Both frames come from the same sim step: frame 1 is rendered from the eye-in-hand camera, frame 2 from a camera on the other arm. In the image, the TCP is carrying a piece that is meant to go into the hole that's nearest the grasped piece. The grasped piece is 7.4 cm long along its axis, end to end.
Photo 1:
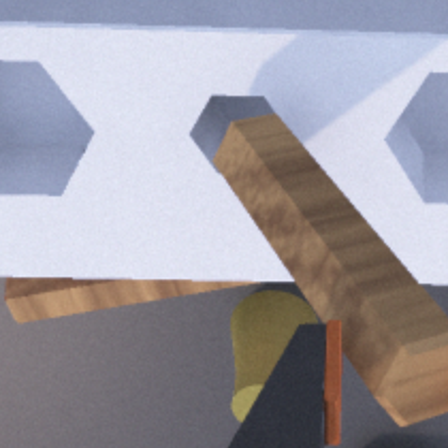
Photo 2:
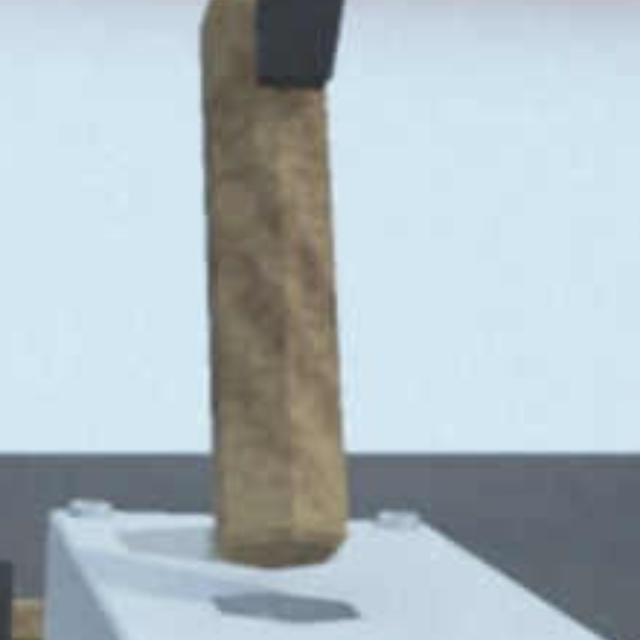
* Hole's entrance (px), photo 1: (240, 135)
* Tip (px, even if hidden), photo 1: (254, 149)
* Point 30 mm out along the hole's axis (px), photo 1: (218, 219)
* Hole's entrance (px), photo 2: (285, 607)
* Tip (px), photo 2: (281, 555)
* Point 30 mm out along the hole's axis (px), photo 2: (301, 357)
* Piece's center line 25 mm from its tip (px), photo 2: (273, 361)
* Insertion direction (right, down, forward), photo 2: [-0.05, 0.99, 0.12]
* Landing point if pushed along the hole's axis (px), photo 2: (278, 602)
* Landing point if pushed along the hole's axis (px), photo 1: (257, 134)
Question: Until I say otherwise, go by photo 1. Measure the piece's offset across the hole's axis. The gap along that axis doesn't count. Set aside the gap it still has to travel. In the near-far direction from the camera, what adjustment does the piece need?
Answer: Move it farther from the camera.
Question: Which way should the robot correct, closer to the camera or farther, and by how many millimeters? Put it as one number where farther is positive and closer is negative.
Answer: +1.1 mm
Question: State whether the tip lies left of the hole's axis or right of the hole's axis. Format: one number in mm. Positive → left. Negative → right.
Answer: -3.1
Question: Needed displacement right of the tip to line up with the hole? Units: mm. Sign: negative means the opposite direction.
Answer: -3.1
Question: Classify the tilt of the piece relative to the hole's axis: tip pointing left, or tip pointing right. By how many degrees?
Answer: 25 deg left
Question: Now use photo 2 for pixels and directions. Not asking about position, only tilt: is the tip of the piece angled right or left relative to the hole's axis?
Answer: Right
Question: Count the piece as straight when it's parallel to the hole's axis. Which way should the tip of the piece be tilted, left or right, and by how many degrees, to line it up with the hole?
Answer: Left, 6 degrees
